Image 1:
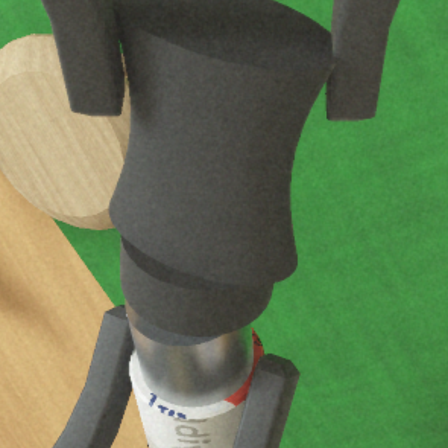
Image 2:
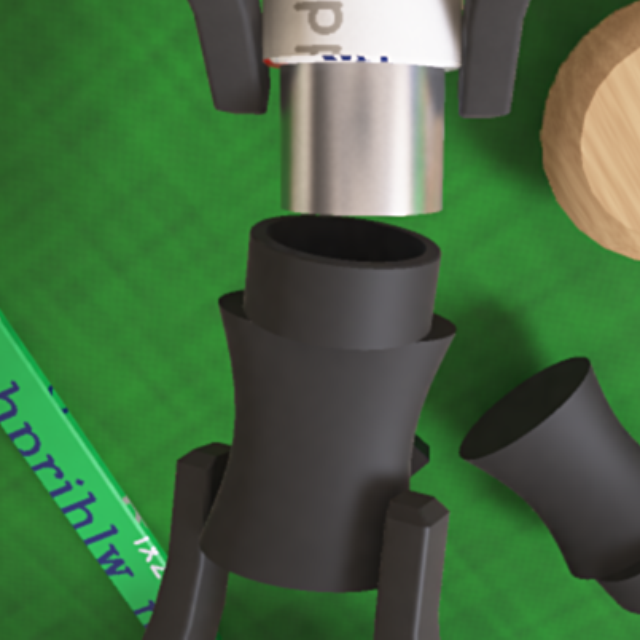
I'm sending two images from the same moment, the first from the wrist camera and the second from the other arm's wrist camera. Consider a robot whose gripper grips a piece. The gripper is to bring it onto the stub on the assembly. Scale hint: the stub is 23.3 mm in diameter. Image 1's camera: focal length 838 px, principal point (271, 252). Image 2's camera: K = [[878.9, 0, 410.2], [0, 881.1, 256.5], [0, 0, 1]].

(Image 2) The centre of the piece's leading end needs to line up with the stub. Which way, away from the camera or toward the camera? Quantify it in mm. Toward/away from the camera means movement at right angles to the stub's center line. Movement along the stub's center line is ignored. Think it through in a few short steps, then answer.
Image 2: leading end at (347, 238), stub at (361, 207)
Image 1: leading end at (197, 279), stub at (187, 296)
Let g be the gap along the axis, d the offset away from image 2's camera, and s the offset to the right in image 2
s ≈ -2.1 mm
In image 2 it looks 4.4 mm out along the axis: 1.0 g - 0.09 d = 4.4
In image 1 it looks 2.7 mm out along the axis: 0.66 g + 0.59 d + 0.47 s = 2.7
Solving: g = 4.5 mm, d = 1.2 mm
So: 1.2 mm toward

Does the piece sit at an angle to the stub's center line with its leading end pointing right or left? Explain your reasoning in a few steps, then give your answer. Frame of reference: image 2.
Leading end at (347, 238)
50 mm back along its center line: (311, 536)
If it were straight, that would be at (345, 559)
The difference has a component of 34.9 px left
At about 6.36 px/mm, that's 34.9 / 6.36 = 5.5 mm
Its rear end leans asin(5.5 / 50) = 6° that way, so its leading end points right
So: Right

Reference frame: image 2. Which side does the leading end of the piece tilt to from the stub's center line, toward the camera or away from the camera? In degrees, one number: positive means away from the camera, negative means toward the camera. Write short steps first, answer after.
Leading end at (347, 238)
50 mm back along its center line: (311, 536)
If it were straight, that would be at (345, 559)
The difference has a component of 19.4 px away from the camera
At about 3.0 px/mm, that's 19.4 / 3.0 = 6.5 mm
Its rear end leans asin(6.5 / 50) = 7° that way, so its leading end points toward the camera
So: -7
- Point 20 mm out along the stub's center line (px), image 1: (175, 220)
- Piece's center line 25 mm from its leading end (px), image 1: (207, 172)
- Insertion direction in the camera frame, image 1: [0.03, 0.69, 0.73]
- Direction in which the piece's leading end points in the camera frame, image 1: [-0.13, 0.72, 0.68]
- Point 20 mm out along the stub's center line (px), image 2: (360, 343)
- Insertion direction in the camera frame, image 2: [0.02, -0.99, -0.15]
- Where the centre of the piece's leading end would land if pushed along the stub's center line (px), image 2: (347, 206)
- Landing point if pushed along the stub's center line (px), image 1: (199, 295)

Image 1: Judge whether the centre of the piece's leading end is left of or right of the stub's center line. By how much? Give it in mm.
2.4 mm right
